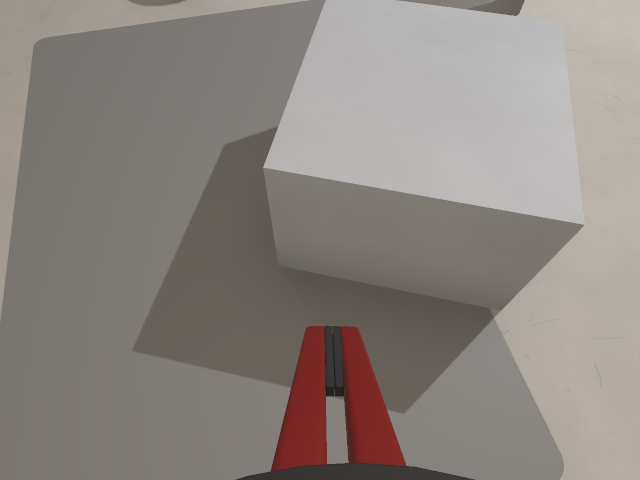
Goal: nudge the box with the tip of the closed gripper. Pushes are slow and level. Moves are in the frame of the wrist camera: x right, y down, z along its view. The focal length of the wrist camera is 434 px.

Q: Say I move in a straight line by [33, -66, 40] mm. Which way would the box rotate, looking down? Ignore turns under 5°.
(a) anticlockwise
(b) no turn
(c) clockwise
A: b

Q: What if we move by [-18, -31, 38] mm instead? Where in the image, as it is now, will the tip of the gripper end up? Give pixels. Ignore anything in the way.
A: [288, 238]

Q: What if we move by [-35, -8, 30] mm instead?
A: [244, 294]

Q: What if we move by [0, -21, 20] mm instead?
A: [330, 264]

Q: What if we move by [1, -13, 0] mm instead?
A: [335, 290]
